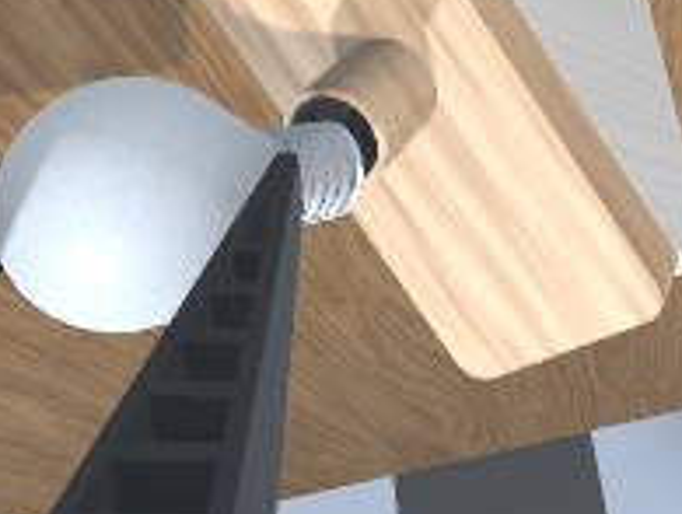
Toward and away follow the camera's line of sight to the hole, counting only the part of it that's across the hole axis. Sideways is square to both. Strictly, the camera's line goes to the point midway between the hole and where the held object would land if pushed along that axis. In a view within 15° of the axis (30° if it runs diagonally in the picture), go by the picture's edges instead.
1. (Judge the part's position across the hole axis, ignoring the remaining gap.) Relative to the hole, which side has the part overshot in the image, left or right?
Right
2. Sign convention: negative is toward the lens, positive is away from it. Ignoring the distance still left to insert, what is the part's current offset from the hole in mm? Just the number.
-5.6
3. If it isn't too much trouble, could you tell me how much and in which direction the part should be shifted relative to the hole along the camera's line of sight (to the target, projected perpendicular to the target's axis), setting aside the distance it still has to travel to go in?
5.6 mm away from the camera
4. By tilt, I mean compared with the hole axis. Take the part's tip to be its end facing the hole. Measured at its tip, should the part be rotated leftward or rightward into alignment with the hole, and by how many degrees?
Leftward, 27°
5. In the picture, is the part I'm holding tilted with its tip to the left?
No
